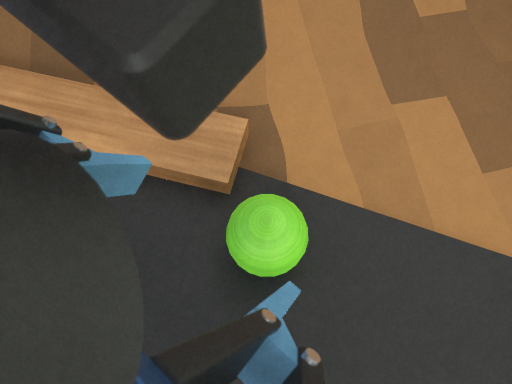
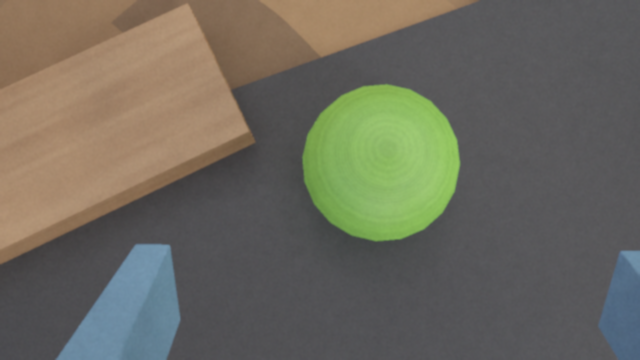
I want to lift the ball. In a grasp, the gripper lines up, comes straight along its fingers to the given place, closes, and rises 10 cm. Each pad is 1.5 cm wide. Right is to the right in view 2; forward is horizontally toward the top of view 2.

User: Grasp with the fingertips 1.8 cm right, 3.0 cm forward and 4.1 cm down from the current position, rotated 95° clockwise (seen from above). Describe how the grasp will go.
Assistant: It slips out of the fingers as they lift.
